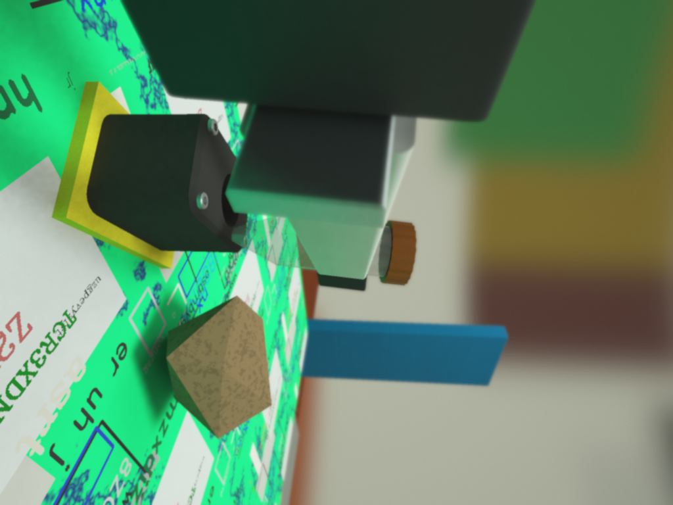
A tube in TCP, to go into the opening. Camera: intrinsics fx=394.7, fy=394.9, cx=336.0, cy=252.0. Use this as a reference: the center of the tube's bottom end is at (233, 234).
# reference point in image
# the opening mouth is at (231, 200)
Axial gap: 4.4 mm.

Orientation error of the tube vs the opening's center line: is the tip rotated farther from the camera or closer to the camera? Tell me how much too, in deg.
9° closer
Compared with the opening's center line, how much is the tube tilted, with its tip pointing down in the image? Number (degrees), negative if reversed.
-6
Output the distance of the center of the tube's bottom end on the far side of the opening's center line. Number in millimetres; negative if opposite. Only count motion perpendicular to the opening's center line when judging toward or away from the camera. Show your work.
Tip at (233, 234), opening at (231, 200)
Gap along the axis ≈ 4.4 mm
Pushed straight in, it lands at (222, 234)
Its miss has a component of 8.9 px closer to the camera
Scale that way ≈ 0.84 px/mm
Offset = 8.9 / 0.84 = 10.6 mm
=> -10.6
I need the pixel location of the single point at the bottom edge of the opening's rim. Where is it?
(231, 227)
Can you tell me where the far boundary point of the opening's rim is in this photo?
(239, 201)
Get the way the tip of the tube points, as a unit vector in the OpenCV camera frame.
[-0.99, -0.11, -0.08]
